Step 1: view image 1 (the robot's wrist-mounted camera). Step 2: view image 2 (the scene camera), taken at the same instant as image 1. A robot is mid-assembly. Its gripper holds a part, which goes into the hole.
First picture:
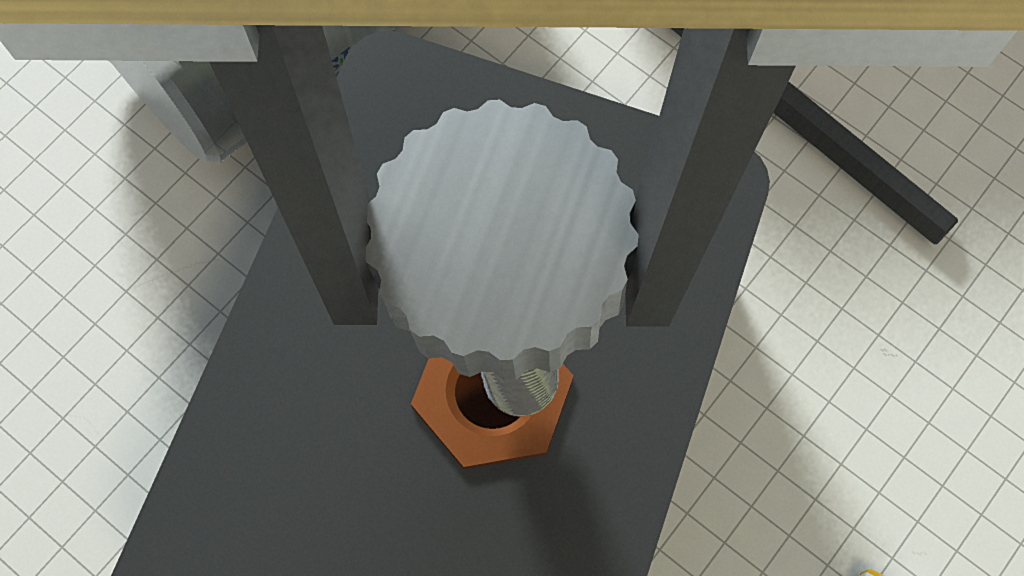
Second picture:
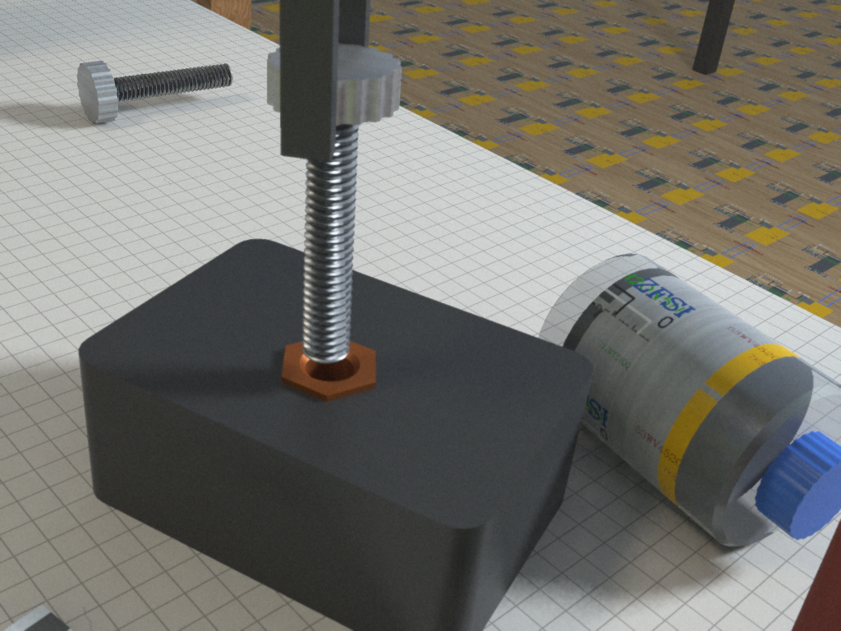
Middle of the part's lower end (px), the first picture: (521, 381)
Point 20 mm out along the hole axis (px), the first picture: (491, 357)
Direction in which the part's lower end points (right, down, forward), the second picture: [-0.07, 0.86, 0.50]
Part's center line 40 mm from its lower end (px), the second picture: (330, 204)
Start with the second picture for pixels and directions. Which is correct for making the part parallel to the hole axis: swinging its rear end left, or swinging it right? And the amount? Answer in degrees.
Right, 1°
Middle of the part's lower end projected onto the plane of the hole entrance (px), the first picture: (520, 391)
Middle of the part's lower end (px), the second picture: (325, 351)
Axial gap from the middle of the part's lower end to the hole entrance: 6.8 mm
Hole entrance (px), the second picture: (329, 363)
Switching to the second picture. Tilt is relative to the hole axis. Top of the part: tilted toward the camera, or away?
Away
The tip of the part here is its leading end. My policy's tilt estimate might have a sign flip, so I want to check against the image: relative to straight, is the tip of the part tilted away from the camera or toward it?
The tip is tilted toward the camera.
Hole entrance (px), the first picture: (492, 389)
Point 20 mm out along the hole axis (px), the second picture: (333, 297)
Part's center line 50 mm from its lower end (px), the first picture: (509, 291)
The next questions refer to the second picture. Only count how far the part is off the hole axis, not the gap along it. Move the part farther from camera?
Yes
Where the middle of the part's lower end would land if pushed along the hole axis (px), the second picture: (324, 373)
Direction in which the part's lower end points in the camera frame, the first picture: [0.04, 0.29, 0.96]
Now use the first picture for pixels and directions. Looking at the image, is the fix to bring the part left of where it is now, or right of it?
The fix is to bring it left.
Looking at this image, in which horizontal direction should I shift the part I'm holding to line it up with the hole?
To the left.
